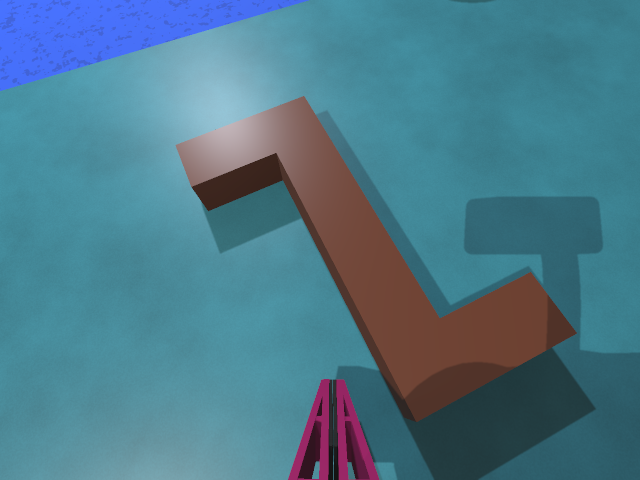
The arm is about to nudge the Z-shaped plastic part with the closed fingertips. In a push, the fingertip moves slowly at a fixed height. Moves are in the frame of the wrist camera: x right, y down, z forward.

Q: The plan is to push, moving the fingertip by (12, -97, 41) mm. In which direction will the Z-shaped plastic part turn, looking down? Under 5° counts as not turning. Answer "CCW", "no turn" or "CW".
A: no turn

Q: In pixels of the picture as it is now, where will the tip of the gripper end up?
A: (352, 181)
